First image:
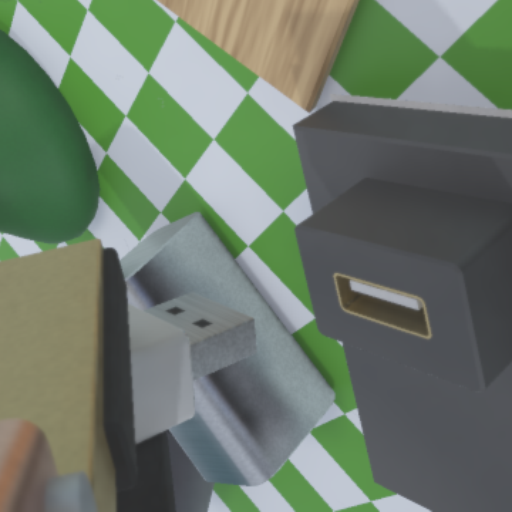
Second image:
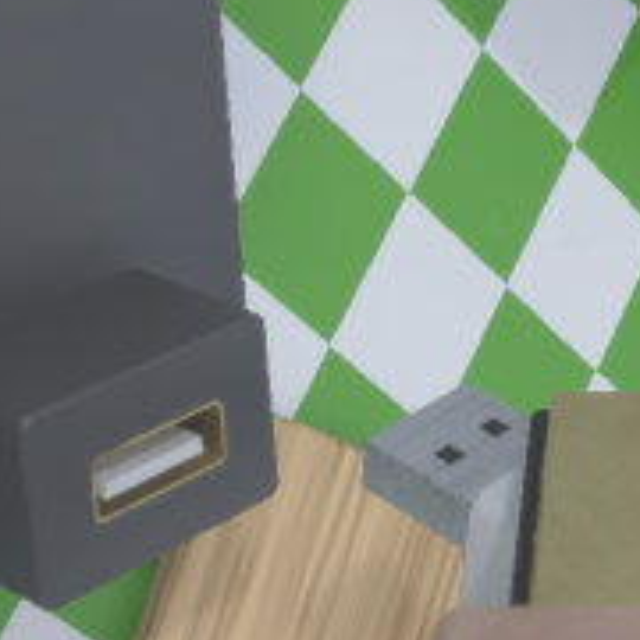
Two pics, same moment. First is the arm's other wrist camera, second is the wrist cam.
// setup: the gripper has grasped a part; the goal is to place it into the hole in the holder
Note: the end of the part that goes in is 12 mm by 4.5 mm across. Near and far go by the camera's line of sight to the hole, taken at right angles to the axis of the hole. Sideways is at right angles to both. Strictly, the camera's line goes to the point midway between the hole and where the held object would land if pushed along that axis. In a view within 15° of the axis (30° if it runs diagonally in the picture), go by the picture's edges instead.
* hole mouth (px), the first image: [380, 304]
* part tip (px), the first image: [224, 320]
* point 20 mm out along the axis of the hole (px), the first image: [274, 394]
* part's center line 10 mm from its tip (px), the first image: [163, 345]
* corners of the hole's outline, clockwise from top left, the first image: [335, 274], [422, 299], [430, 337], [343, 308]
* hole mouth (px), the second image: [159, 460]
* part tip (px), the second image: [413, 432]
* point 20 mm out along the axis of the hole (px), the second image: [341, 544]
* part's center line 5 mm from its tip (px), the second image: [462, 461]
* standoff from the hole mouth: 12.3 mm
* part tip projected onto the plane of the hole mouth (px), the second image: [304, 388]
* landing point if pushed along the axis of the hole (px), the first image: [285, 275]
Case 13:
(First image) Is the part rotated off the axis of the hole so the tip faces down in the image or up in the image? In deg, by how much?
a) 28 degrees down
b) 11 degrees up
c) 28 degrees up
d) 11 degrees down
d
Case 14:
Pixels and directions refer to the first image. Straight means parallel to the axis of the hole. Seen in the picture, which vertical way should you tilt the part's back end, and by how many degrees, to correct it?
Down, 11°
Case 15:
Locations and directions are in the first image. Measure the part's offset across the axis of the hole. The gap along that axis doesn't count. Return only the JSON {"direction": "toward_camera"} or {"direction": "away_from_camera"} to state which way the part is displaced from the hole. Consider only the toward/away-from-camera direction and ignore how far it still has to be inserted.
{"direction": "away_from_camera"}
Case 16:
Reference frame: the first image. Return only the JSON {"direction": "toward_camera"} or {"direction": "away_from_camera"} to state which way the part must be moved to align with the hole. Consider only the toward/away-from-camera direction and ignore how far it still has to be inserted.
{"direction": "toward_camera"}
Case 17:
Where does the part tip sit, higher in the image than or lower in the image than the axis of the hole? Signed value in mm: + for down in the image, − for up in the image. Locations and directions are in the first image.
-9.7
